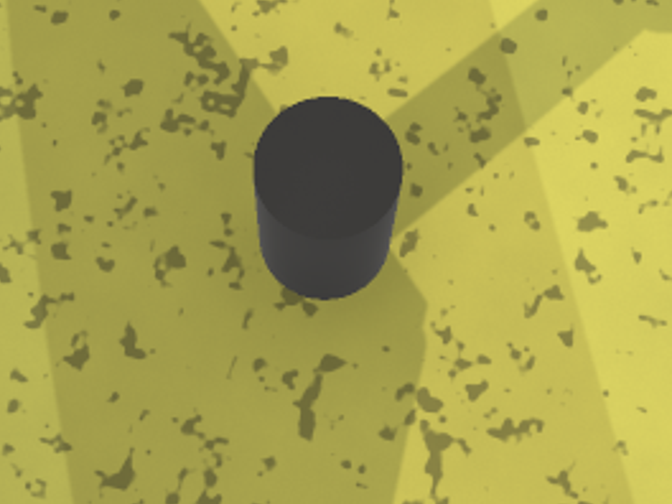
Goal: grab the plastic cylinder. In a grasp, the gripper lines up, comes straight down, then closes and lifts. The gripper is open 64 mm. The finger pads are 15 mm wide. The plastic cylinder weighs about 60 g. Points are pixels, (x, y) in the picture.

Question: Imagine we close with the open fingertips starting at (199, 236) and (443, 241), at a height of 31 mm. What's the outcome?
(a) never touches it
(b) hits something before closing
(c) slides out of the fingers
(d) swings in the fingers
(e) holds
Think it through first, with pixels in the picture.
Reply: Way in: clear.
The fingers overlap it by 31 mm from their tips.
Width at the pads: 36 mm
Once gripped, the pads press on it about 5° from head-on.
Weight: about 60 g
Center of mass: (326, 204), 10 mm horizontally from the middle of where it's gripped
The pads can hold that.
Answer: e
